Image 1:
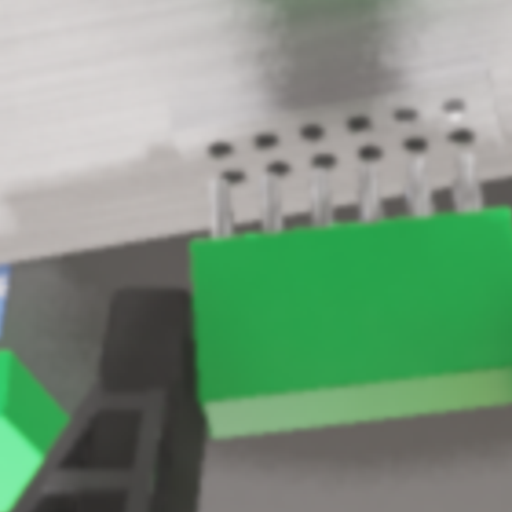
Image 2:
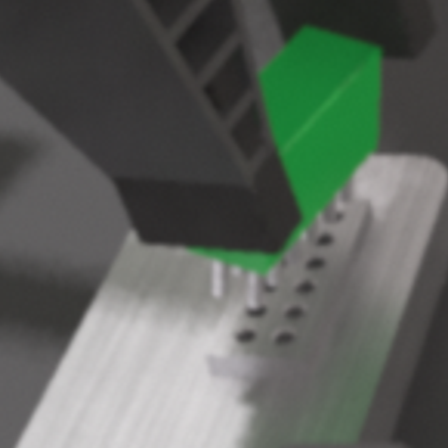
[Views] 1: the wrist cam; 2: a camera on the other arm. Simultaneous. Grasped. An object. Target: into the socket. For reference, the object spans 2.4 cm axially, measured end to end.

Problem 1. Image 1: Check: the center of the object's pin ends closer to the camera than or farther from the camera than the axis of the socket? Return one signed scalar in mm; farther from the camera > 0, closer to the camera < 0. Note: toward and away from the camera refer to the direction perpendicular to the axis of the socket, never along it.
0
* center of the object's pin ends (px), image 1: (342, 182)
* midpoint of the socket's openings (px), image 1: (341, 144)
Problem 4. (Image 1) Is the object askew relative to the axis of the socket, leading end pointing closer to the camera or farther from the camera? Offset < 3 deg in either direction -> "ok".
closer
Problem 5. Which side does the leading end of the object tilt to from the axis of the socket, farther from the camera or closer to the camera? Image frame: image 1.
closer
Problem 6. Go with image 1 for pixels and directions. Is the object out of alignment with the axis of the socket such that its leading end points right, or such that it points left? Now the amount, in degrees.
4 deg left
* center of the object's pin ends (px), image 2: (284, 244)
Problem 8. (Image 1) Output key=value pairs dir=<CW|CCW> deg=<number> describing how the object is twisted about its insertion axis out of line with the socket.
dir=CW deg=12
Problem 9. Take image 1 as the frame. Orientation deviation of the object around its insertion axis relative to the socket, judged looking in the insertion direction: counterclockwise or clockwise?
clockwise
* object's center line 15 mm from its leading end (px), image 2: (285, 151)
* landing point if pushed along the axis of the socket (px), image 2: (290, 273)
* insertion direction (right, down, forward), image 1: [-0.06, -0.77, 0.64]
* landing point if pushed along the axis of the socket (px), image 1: (340, 144)
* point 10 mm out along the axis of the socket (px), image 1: (345, 221)
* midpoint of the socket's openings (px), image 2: (291, 273)
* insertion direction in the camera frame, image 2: [0.06, 0.82, 0.57]
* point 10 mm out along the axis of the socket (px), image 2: (278, 213)
